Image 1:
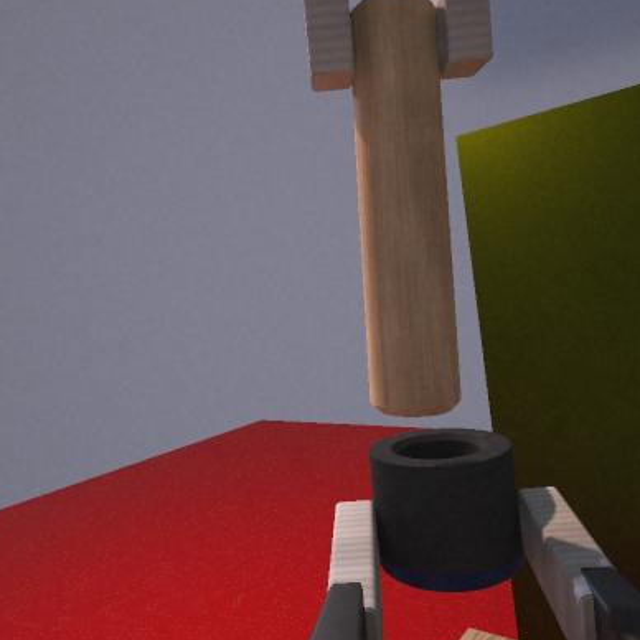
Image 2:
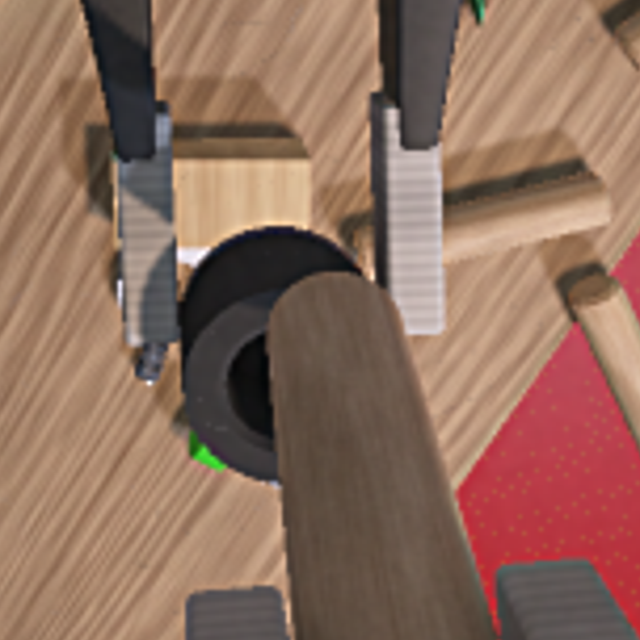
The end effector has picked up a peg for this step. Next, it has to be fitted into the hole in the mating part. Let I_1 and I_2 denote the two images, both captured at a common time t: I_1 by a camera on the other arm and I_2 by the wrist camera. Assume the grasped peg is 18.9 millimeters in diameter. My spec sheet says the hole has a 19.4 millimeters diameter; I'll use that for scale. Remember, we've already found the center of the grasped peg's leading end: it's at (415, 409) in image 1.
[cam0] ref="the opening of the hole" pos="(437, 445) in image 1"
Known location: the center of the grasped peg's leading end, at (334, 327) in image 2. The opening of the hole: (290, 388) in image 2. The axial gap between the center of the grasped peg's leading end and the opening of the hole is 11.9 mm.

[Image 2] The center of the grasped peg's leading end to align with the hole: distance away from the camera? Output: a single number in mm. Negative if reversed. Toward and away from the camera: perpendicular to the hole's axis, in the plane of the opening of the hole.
14.4

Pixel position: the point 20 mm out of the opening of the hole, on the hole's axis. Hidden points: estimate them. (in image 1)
(428, 360)

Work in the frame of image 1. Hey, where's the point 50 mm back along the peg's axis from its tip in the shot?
(401, 174)

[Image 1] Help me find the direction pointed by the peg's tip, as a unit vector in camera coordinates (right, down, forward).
[0.05, 1.00, -0.05]

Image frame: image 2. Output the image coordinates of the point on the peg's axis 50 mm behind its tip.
(374, 537)

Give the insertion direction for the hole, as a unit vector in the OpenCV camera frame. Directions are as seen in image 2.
[0.04, -0.26, 0.97]

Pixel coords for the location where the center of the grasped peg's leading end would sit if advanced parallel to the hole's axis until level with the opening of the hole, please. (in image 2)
(323, 292)

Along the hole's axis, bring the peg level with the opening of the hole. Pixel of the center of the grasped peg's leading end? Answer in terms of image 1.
(421, 467)

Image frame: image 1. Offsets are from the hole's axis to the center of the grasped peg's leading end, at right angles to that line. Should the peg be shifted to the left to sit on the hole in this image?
No

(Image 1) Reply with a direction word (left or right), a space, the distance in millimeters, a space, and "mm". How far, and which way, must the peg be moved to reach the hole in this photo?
right 4.0 mm

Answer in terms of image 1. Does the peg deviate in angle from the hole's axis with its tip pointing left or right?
Left

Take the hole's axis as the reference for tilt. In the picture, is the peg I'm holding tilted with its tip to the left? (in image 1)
Yes
